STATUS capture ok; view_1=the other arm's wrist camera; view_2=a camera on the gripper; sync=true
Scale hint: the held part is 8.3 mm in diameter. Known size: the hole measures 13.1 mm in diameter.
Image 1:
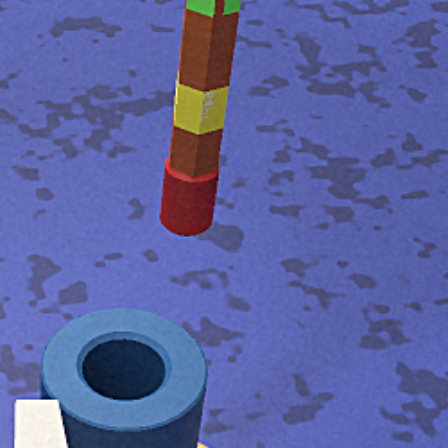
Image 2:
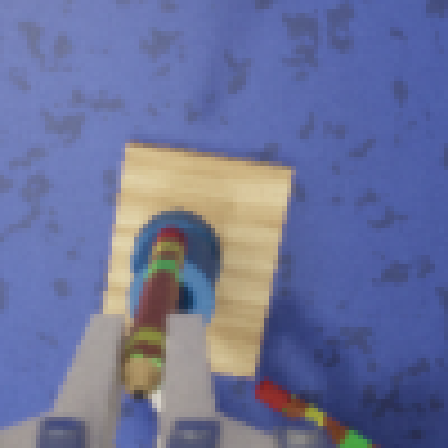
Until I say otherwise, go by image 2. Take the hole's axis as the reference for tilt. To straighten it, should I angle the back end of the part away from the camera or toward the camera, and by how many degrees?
Away from the camera, 3 degrees
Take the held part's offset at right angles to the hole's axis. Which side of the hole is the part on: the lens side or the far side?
the lens side
